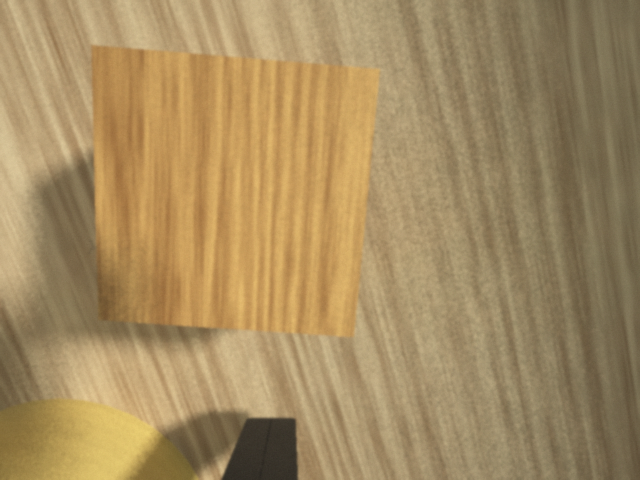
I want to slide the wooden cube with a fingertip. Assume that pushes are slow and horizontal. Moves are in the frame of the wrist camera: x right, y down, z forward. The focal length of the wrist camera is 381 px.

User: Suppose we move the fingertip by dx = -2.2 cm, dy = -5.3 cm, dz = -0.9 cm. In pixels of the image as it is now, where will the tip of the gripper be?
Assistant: (165, 205)

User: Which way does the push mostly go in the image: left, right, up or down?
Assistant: up

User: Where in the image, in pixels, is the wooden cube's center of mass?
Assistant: (253, 193)

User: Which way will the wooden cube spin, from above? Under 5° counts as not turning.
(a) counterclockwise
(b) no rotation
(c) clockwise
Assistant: c
